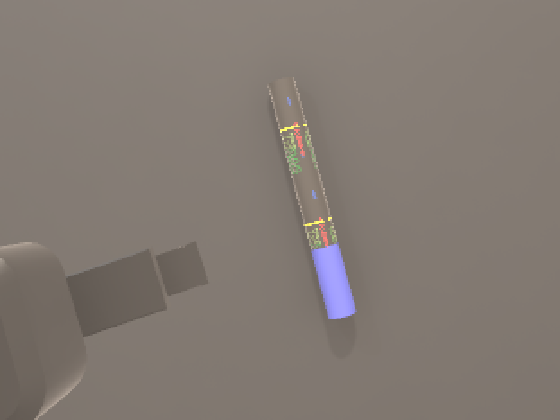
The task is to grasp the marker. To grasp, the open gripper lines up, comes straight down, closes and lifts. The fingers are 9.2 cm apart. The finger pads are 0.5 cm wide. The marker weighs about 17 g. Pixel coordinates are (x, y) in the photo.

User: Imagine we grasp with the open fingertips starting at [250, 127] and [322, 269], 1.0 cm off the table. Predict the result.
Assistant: A finger hits the marker on the way in.
